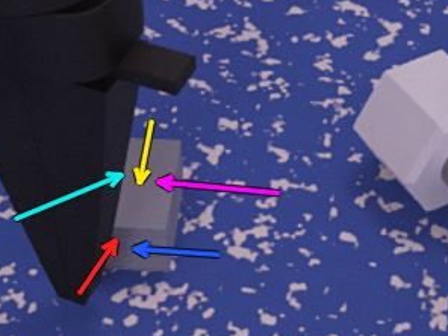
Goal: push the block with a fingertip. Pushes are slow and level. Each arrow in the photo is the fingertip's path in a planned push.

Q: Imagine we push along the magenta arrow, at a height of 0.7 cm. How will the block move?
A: It slides, and turns counterclockwise by about 35° (seen from above).
